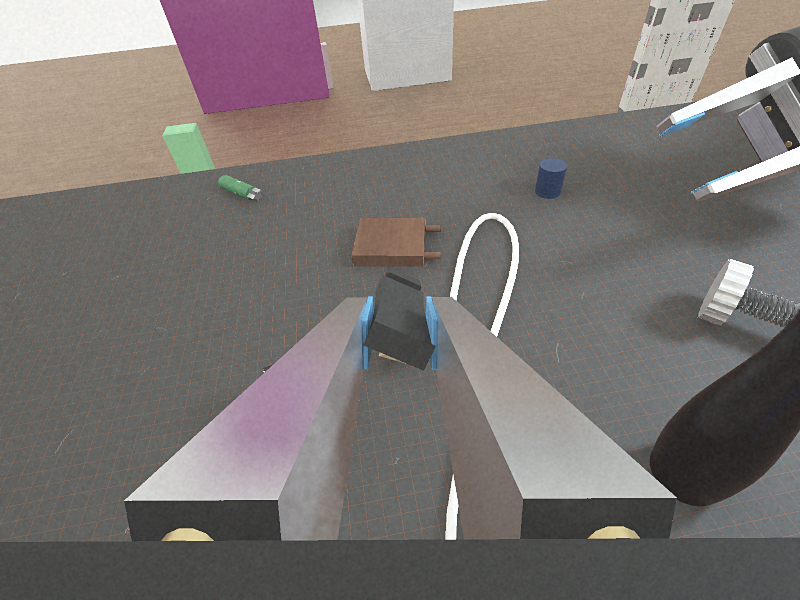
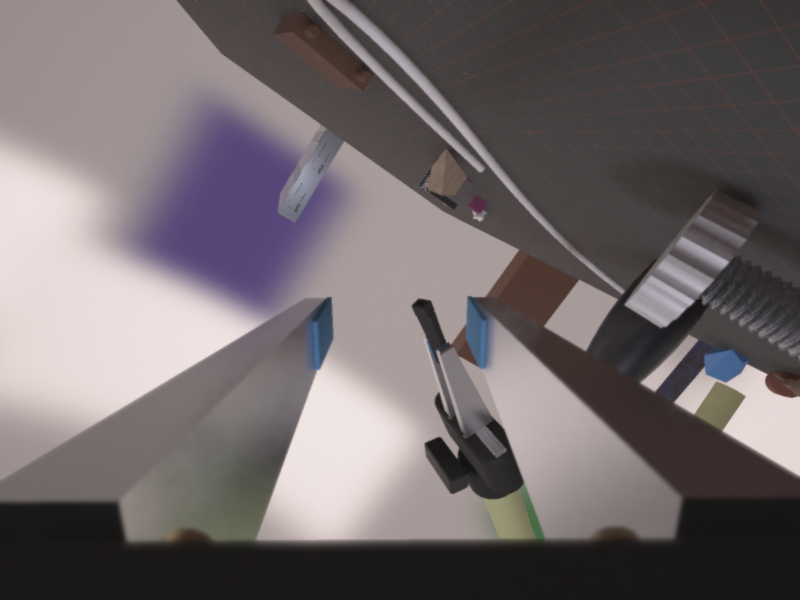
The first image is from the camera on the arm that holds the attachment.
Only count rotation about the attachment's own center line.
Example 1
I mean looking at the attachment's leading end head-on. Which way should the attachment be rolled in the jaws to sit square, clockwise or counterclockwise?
Clockwise
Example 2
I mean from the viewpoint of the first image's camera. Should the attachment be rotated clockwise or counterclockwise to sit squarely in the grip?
Counterclockwise
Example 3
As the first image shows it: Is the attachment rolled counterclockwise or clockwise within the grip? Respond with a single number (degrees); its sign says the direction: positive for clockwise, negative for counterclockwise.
25
